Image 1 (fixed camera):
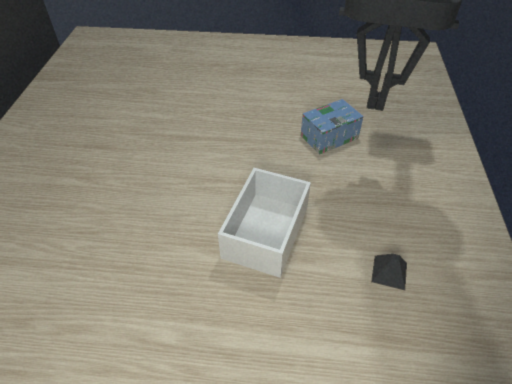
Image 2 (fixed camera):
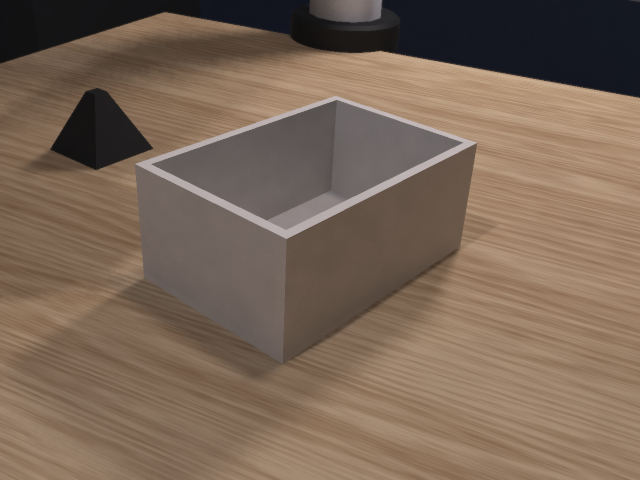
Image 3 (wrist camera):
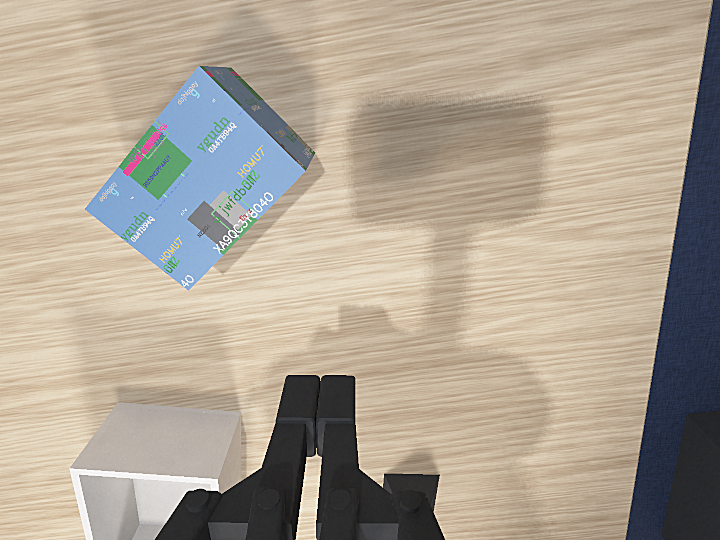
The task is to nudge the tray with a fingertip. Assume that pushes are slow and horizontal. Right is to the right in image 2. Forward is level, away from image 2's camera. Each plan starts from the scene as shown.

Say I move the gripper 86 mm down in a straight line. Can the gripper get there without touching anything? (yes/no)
yes

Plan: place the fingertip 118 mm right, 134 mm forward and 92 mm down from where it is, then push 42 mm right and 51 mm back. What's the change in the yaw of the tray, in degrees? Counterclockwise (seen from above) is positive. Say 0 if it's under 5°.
0

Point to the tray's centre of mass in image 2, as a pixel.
[312, 220]

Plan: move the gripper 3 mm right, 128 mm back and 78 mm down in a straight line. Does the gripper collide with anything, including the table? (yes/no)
yes

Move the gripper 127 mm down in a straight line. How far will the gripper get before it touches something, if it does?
About 102 mm
